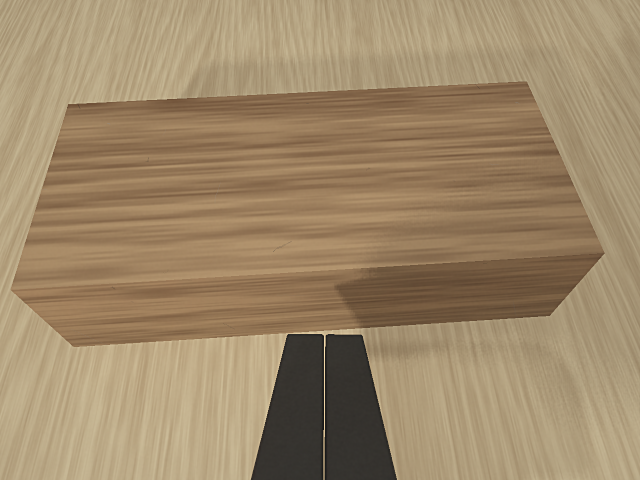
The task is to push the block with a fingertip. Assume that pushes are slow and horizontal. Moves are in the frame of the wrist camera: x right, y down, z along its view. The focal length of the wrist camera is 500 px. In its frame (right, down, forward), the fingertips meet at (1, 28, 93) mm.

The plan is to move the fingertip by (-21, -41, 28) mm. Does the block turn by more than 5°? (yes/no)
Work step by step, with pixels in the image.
The push goes from (324, 389) to (237, 184).
In the image, it goes mostly up.
The center of mass is at (308, 209). Projected to the push's height, it's at (307, 187).
The push's line passes left of the center of mass.
Pushing up, left of the center of mass, turns it clockwise.
Answer: yes
